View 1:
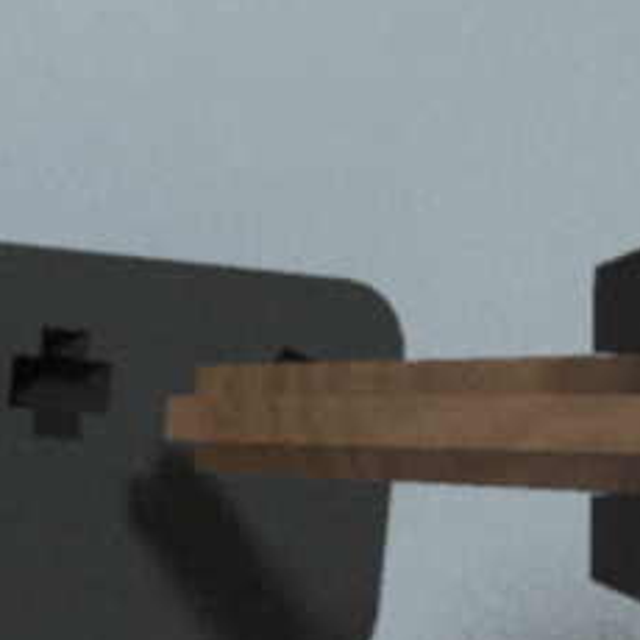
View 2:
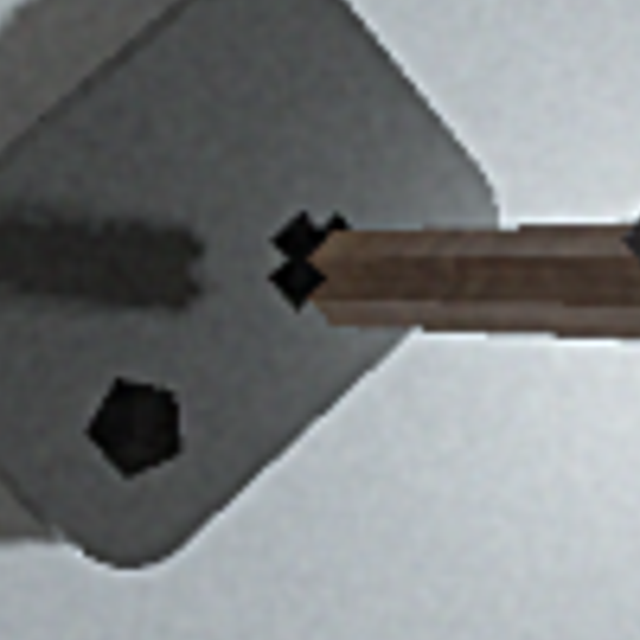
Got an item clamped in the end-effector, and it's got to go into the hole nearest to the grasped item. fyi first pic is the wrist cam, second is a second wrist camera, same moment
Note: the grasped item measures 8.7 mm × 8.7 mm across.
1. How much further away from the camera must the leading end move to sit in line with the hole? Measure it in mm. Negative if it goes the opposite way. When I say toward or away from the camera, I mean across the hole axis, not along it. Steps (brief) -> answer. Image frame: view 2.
View 2: leading end at (351, 279), hole at (317, 262)
View 1: leading end at (214, 418), hole at (61, 384)
Let g be the gap along the axis, d the offset away from view 2's camera, and s the offset downward in view 2
s ≈ 1.6 mm
In view 2 it looks 3.1 mm out along the axis: 0.29 g + 0.96 d - 0.01 s = 3.1
In view 1 it looks 12.7 mm out along the axis: 0.47 g - 0.72 d + 0.5 s = 12.7
Solving: g = 20.7 mm, d = -3.0 mm
=> 3.0

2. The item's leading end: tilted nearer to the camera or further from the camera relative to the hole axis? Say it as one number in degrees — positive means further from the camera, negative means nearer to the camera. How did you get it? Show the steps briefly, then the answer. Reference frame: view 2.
If it were straight, the item would be seen about 18° from end-on
It's seen about 26° from end-on
Its tail end leans 26 - 18 = 8° further from the camera, so its leading end points nearer to the camera
=> -8

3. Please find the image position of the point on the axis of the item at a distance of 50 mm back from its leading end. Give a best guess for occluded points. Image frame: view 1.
(542, 423)

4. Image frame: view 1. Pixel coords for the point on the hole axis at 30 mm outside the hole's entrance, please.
(241, 419)

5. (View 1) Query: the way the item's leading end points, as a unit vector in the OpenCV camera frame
[-0.54, -0.02, 0.84]

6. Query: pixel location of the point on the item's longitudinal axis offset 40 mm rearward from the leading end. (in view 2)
(579, 281)

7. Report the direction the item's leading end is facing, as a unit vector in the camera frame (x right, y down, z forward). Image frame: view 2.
[-0.54, -0.02, 0.84]

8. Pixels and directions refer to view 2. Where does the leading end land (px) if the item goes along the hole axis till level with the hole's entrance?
(288, 278)

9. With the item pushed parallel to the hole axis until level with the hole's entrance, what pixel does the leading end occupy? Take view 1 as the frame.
(93, 395)
